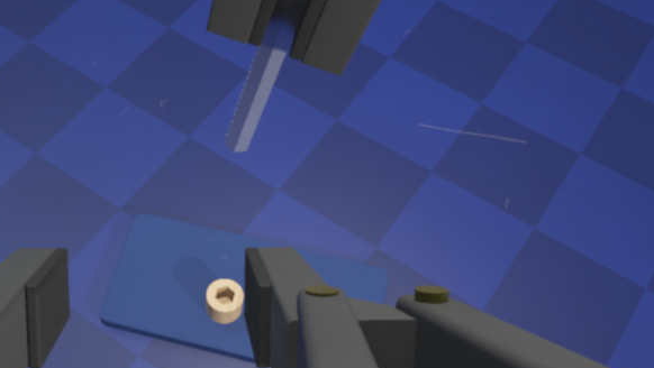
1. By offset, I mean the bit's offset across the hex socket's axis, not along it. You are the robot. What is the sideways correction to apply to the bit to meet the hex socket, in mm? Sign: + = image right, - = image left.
+1 mm

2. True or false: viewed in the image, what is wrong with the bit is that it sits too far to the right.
False

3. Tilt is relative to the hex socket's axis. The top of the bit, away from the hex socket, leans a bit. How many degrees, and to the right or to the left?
10° to the right

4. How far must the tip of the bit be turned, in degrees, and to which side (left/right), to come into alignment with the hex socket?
10 degrees, right

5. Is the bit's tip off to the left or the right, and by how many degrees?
The left, 10°

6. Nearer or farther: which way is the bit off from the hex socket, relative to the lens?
Farther
